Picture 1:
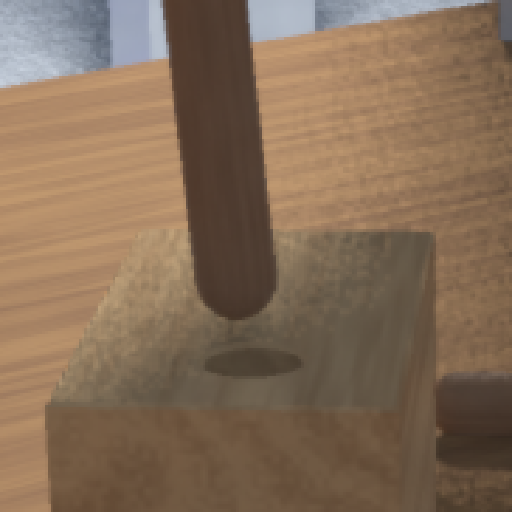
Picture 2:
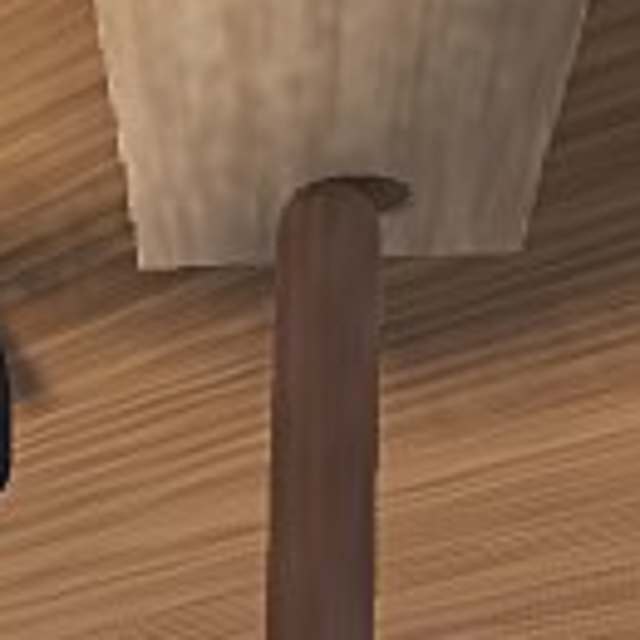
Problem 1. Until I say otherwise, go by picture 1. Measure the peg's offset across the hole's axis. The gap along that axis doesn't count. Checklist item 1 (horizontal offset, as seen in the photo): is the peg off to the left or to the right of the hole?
Left
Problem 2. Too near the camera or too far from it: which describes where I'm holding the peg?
Too far from it.
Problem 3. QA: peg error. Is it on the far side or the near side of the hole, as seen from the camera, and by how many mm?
Far side, 6.6 mm
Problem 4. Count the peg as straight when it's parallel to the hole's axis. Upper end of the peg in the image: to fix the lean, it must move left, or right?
right
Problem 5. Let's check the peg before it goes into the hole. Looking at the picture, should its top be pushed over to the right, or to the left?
Right
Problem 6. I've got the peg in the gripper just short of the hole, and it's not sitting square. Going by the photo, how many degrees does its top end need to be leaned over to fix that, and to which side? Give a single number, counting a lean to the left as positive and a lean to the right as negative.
-5°
